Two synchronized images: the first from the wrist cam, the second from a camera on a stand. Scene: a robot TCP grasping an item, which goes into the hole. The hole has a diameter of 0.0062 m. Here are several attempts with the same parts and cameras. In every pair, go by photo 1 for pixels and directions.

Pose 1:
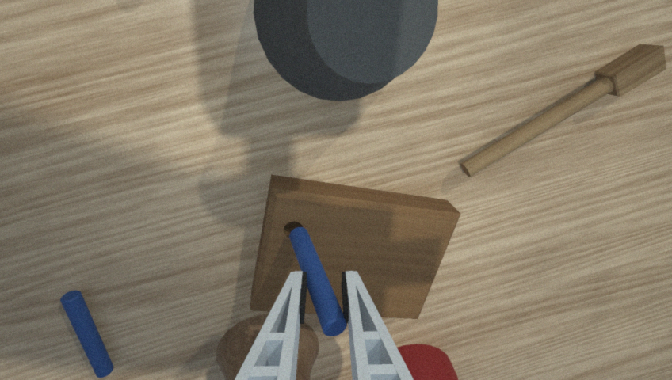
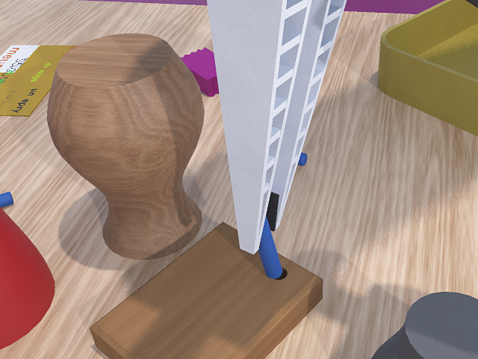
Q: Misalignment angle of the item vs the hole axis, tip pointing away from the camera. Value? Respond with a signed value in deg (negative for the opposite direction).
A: -6
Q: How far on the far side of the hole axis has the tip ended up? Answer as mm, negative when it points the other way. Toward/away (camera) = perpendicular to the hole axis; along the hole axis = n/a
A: +1
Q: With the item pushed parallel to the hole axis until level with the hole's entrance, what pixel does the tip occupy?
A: (298, 231)
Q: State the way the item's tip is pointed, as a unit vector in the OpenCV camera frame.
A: [-0.32, -0.49, 0.82]

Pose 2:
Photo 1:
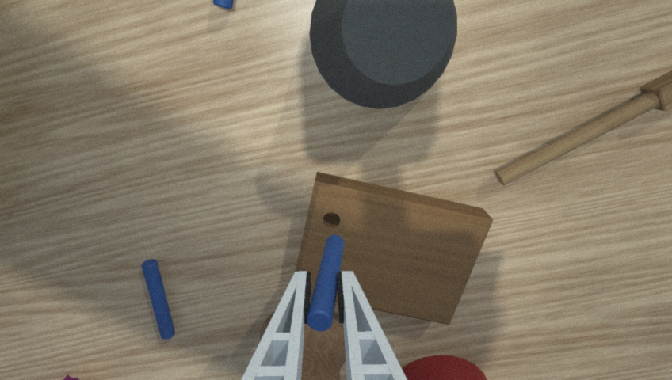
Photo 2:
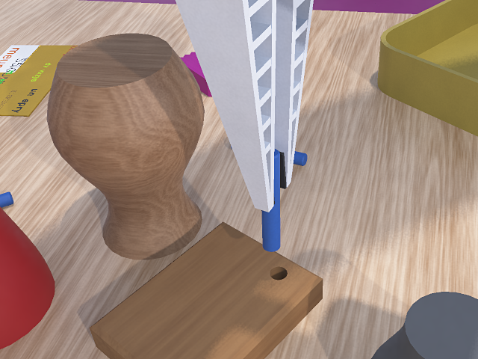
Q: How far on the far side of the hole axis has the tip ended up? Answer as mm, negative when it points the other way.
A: +1
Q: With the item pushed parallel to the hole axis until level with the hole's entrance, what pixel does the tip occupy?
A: (336, 223)
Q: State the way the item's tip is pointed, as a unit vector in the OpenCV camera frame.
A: [0.09, -0.35, 0.93]
